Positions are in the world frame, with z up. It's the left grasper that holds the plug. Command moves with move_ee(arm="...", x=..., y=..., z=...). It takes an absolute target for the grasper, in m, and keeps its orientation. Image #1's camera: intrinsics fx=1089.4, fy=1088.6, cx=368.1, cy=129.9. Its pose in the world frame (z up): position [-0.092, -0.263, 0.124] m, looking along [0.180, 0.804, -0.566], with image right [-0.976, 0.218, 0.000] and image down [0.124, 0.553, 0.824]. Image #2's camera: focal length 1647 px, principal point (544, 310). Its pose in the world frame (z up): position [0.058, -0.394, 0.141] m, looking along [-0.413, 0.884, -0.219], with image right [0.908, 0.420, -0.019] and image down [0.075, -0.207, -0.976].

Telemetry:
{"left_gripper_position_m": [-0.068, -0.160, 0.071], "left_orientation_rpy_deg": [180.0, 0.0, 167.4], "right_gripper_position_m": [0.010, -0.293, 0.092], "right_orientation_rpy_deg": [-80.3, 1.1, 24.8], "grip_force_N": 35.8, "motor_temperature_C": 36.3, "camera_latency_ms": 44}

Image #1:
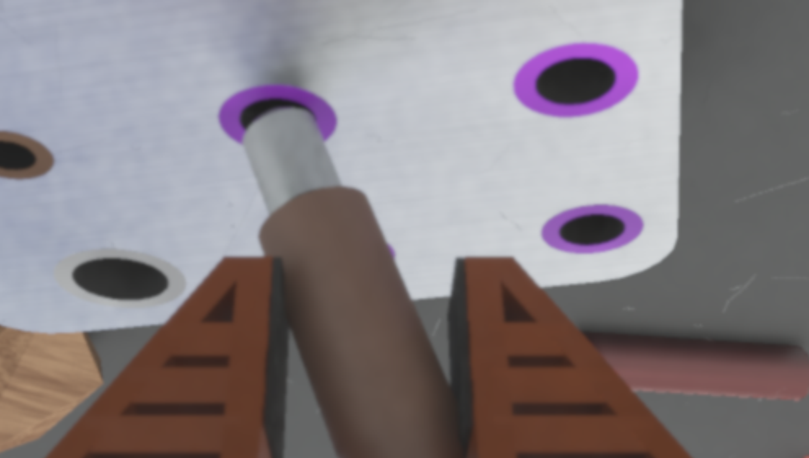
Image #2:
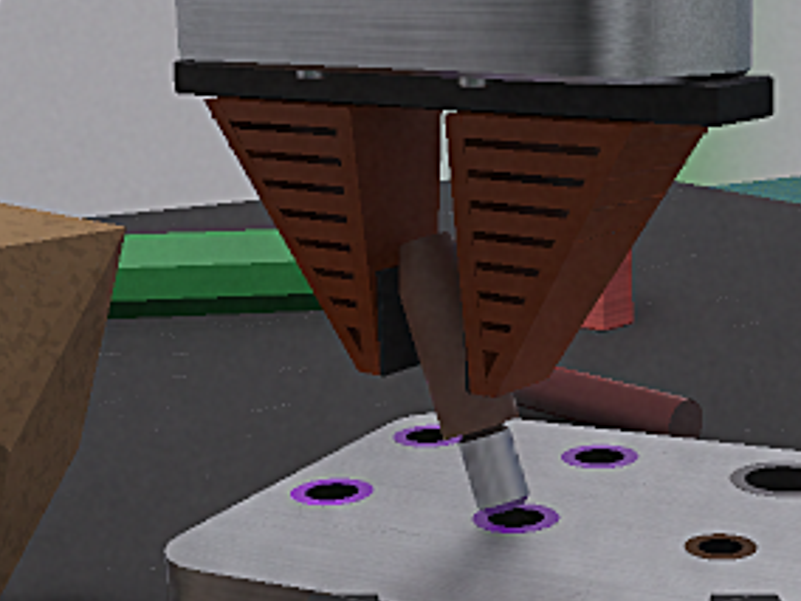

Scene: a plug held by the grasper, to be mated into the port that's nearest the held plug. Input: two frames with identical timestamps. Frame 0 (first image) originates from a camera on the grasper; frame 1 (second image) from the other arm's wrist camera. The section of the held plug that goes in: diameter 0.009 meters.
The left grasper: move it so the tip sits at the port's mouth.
move_ee(arm="left", x=-0.067, y=-0.158, z=0.069)

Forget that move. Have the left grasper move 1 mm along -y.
move_ee(arm="left", x=-0.068, y=-0.161, z=0.071)
